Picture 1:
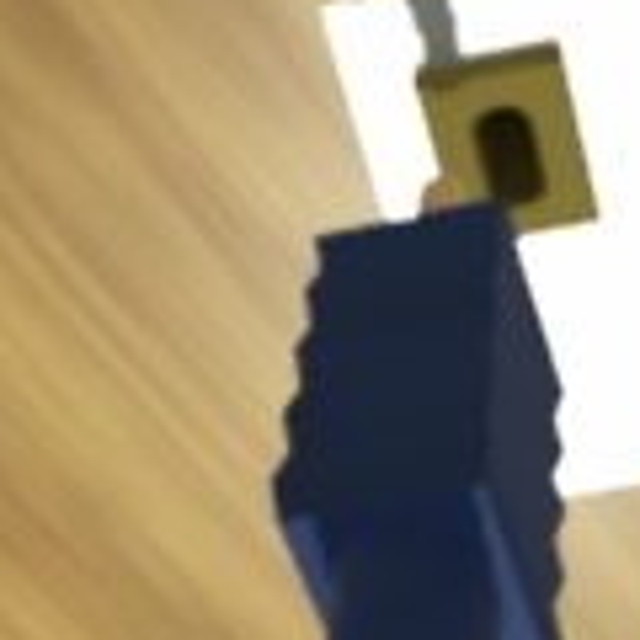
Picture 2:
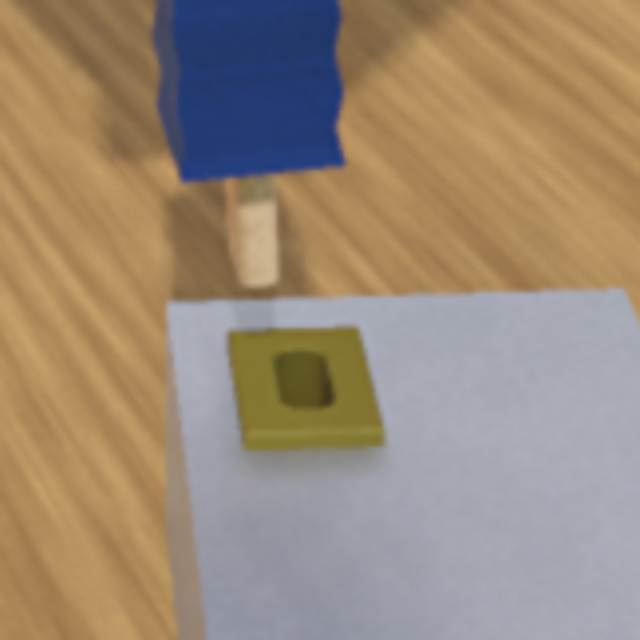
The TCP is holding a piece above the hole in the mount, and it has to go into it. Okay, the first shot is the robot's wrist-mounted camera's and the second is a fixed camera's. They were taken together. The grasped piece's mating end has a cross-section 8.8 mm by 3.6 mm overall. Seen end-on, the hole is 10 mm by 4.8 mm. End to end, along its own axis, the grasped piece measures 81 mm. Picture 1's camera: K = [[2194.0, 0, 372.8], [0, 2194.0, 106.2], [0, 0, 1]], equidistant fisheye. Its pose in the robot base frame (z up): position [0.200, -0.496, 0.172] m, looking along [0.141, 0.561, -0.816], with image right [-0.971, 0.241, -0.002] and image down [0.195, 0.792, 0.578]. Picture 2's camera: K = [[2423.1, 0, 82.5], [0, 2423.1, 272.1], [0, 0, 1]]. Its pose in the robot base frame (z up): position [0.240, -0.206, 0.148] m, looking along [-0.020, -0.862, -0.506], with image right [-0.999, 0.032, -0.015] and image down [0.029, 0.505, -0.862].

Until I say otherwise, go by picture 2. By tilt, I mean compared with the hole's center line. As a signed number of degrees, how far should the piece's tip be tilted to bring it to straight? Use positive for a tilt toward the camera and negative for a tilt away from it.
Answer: -4.8°
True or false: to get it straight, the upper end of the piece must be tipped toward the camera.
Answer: True
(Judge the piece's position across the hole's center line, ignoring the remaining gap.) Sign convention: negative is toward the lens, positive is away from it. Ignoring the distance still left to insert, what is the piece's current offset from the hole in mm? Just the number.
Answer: 2
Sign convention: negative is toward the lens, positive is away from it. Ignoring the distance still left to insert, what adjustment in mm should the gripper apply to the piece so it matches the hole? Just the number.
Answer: -2
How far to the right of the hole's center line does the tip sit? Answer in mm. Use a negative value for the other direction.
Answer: -5
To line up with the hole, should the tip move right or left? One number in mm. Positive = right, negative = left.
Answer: 5
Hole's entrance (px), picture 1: [509, 158]
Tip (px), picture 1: [451, 219]
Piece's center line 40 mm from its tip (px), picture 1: [420, 574]
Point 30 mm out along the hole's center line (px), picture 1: [529, 411]
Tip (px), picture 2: [253, 266]
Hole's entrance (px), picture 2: [303, 376]
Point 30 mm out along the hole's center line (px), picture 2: [315, 77]
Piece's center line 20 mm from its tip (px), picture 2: [243, 56]
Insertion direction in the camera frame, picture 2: [0.01, 0.86, 0.51]
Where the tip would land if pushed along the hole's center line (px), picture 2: [251, 361]
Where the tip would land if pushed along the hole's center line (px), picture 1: [448, 142]
